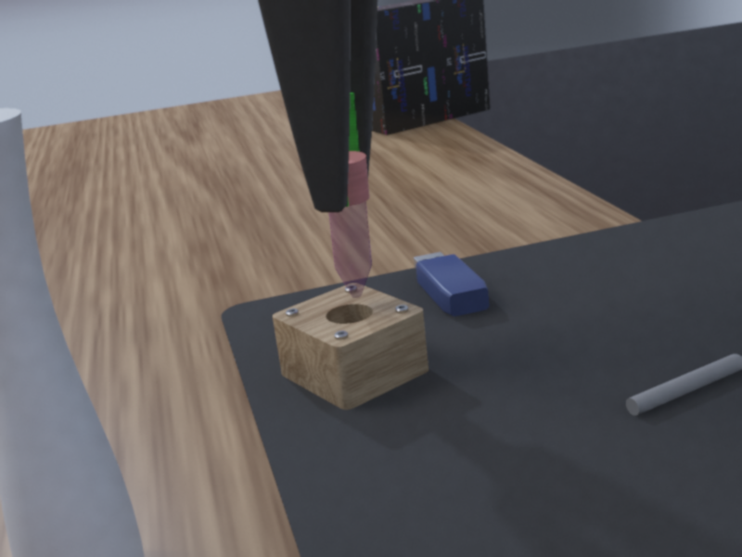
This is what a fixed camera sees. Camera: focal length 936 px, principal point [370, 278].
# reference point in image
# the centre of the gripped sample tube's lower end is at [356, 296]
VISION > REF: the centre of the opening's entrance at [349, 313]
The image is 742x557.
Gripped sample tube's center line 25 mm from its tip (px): [349, 224]
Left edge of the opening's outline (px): [325, 316]
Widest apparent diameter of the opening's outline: 48 px
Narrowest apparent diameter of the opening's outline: 19 px
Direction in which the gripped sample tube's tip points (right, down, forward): [0.09, 0.92, 0.39]
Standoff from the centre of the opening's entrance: 3.9 mm
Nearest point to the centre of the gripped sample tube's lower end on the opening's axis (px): [347, 302]
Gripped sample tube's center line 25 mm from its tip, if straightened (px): [347, 224]
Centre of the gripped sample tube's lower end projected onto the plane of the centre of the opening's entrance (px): [357, 307]
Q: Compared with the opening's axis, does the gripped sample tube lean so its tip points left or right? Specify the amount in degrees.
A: Left, 1.0 deg
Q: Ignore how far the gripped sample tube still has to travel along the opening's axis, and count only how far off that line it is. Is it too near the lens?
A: No
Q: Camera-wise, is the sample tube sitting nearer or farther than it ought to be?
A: farther
